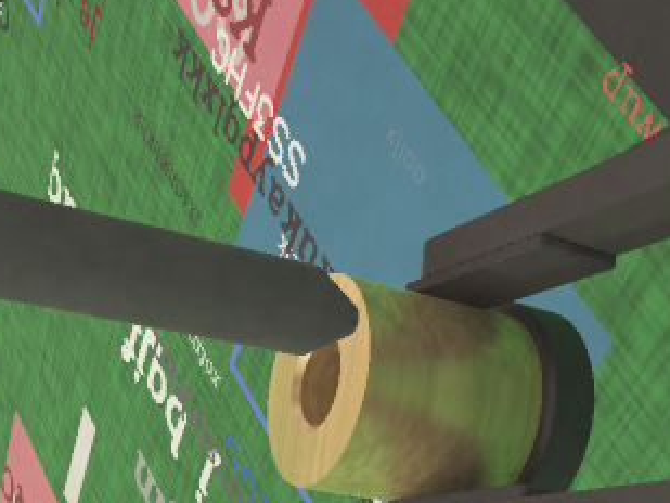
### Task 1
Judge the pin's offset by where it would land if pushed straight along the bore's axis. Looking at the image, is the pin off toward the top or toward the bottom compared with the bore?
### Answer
It's off toward the top of the image.

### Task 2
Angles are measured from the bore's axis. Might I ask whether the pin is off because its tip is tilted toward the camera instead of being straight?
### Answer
No

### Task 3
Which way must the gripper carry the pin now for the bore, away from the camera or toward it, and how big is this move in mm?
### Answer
Away from the camera, 11 mm.

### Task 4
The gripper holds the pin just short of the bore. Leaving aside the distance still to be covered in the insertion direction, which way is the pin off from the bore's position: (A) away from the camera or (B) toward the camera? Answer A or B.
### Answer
B
